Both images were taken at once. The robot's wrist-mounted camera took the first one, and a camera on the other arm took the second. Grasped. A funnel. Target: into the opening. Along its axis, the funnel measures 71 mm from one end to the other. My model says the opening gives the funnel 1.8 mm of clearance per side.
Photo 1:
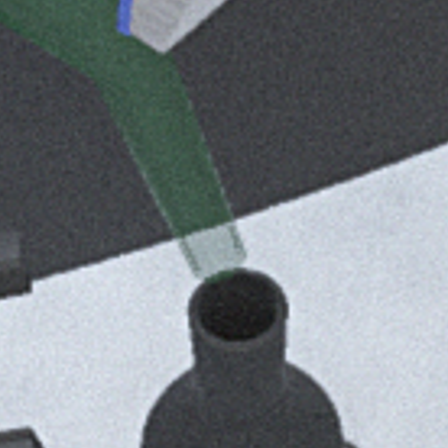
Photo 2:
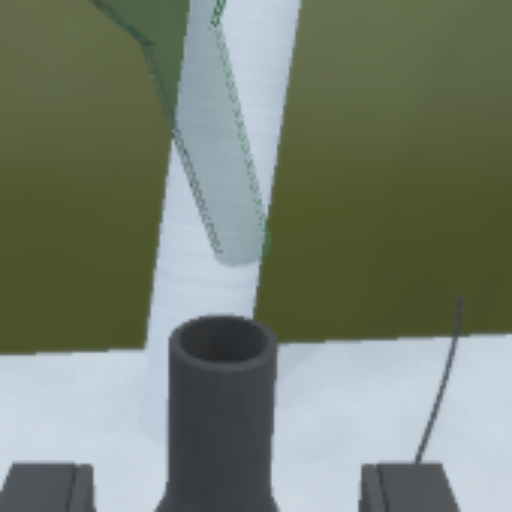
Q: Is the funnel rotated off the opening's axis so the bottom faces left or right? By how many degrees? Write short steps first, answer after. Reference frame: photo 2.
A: Bottom at (243, 248)
30 mm back along its center line: (194, 82)
If it were straight, that would be at (250, 60)
The difference has a component of 54.1 px left
At about 7.05 px/mm, that's 54.1 / 7.05 = 7.7 mm
Its top leans asin(7.7 / 30) = 15° that way, so its bottom points right
=> right, 15°
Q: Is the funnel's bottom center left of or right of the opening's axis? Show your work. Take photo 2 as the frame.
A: Bottom at (243, 248), opening at (223, 339)
Gap along the axis ≈ 18.3 mm
Pushed straight in, it lands at (239, 350)
Its miss has a component of 16.1 px right
Scale that way ≈ 6.07 px/mm
Offset = 16.1 / 6.07 = 2.7 mm
=> right
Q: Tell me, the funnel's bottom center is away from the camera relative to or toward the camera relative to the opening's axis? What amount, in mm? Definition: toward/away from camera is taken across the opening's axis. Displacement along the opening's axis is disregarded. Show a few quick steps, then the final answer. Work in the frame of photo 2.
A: Photo 2: bottom at (243, 248), opening at (223, 339)
Photo 1: bottom at (219, 262), opening at (237, 307)
Let g be the gap along the axis, d the offset away from photo 2's camera, and s the offset to the right in photo 2
s ≈ 2.6 mm
In photo 2 it looks 14.2 mm out along the axis: 0.86 g + 0.5 d = 14.2
In photo 1 it looks -2.6 mm across the axis (right is positive): 0.98 d + 0.18 s = -2.6
Solving: g = 18.3 mm, d = -3.1 mm
=> toward, 3.1 mm
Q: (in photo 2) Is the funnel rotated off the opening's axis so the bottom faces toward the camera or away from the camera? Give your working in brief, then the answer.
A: If it were straight, the funnel would be seen about 65° from end-on
It's seen about 53° from end-on
Its top leans 65 - 53 = 12° toward the camera, so its bottom points away from the camera
=> away
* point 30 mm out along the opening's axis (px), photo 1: (232, 198)
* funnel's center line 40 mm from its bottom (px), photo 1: (124, 49)
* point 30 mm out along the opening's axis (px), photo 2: (228, 170)
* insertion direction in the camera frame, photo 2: [-0.04, 0.92, 0.38]
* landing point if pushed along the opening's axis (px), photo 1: (223, 322)
